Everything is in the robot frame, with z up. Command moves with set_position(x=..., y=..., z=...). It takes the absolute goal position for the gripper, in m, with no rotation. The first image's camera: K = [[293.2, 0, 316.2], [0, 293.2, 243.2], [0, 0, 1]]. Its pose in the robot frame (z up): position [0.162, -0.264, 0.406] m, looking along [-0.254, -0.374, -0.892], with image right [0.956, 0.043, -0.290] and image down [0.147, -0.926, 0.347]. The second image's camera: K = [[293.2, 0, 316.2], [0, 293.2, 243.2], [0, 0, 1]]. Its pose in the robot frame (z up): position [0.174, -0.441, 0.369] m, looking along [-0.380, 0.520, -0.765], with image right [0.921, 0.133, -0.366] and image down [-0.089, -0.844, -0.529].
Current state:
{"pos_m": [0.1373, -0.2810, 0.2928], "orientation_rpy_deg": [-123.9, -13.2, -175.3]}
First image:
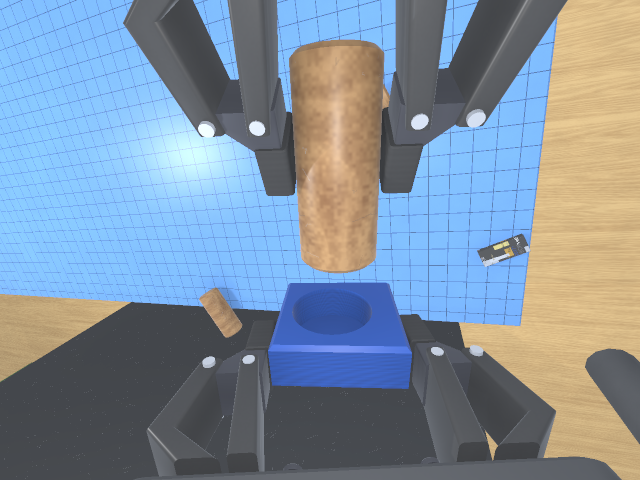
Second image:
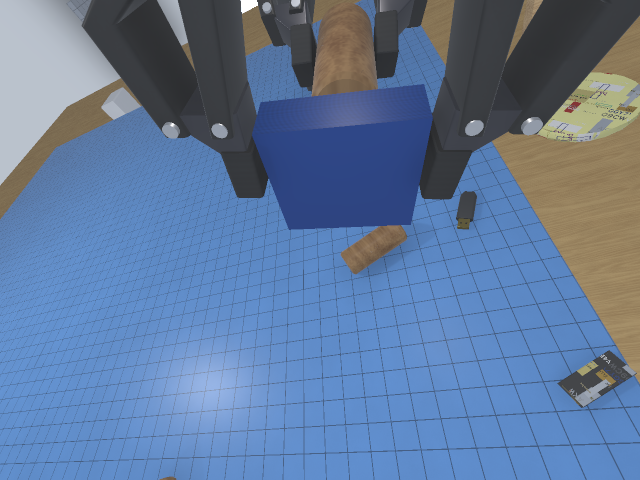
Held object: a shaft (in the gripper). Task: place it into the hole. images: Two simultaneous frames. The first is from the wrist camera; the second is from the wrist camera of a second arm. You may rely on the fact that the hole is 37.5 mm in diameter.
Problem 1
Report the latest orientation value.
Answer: [-123.9, -13.2, -175.3]
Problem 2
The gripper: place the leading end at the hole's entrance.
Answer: set_position(x=0.1357, y=-0.3082, z=0.2909)
